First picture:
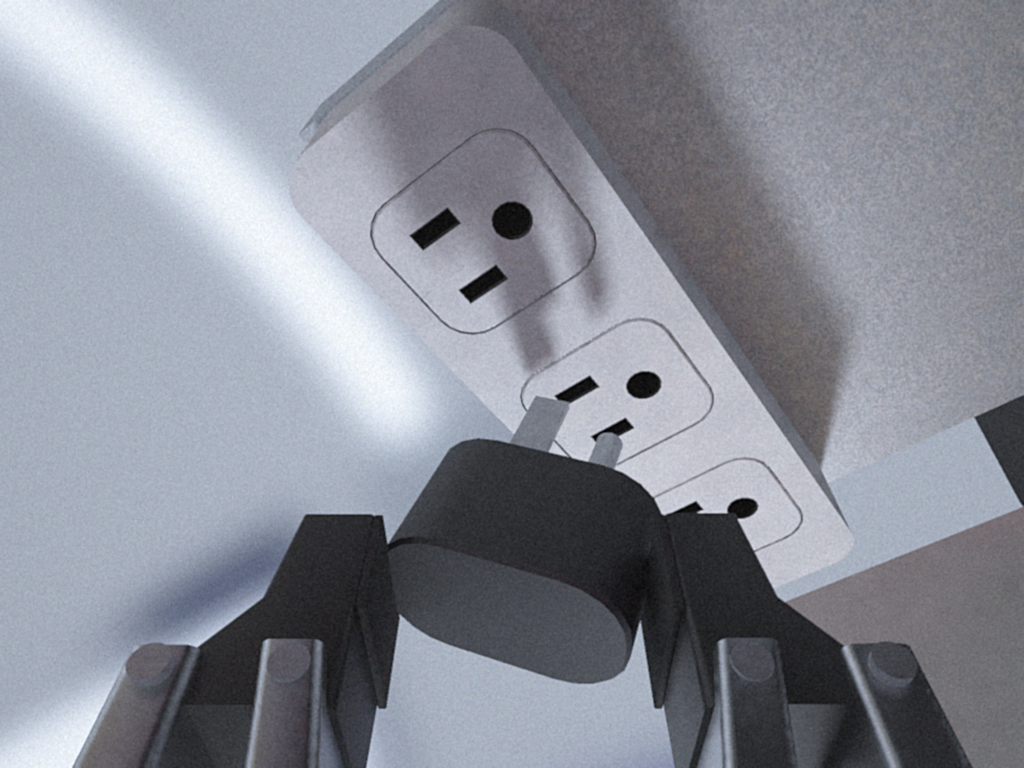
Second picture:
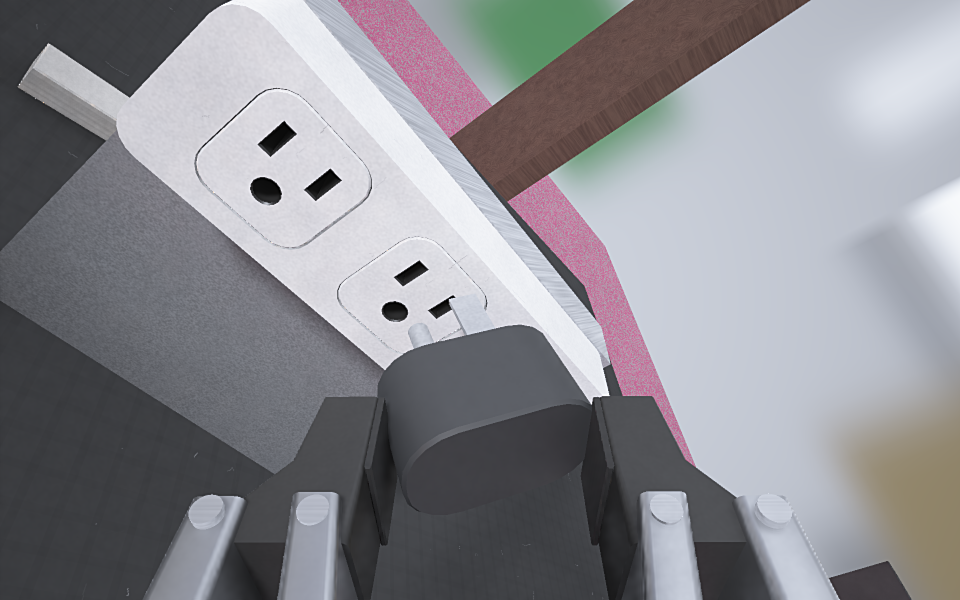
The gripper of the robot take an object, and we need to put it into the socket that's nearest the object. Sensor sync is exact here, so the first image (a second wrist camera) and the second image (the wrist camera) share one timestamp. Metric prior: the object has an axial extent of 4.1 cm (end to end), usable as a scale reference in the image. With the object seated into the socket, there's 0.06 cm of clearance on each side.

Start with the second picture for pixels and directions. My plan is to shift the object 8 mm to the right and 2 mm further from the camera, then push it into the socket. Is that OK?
Not yet. That move goes the wrong way. Swing the object's rear end 19° to the left and 4° further from the camera, pivoting on its tip. Roll it 36° anticlockwise, as seen from its rear end. Shift the object 8 mm to the left and 2 mm further from the camera. Then guide it straight in.
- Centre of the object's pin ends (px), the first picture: (579, 434)
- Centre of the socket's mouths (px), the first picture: (617, 399)
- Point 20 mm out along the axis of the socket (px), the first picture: (630, 472)
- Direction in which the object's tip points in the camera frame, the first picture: [0.34, -0.57, 0.75]
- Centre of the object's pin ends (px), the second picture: (441, 324)
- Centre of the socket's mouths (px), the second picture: (412, 300)
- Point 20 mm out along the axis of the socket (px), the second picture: (402, 355)
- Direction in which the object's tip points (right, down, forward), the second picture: [-0.34, -0.56, 0.76]
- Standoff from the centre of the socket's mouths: 10 mm
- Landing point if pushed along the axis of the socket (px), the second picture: (444, 299)
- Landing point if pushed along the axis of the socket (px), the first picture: (575, 401)
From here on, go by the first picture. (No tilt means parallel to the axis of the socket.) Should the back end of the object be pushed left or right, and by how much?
Right, 19°
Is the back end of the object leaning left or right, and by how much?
Left, 19°
